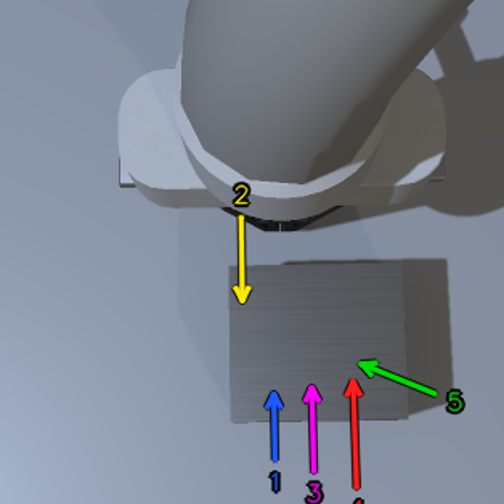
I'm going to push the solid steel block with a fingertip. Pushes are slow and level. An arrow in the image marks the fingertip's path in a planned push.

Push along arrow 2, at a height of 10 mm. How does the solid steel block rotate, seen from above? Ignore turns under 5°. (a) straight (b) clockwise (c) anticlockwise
c

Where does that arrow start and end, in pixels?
From [241, 217] to [242, 300]
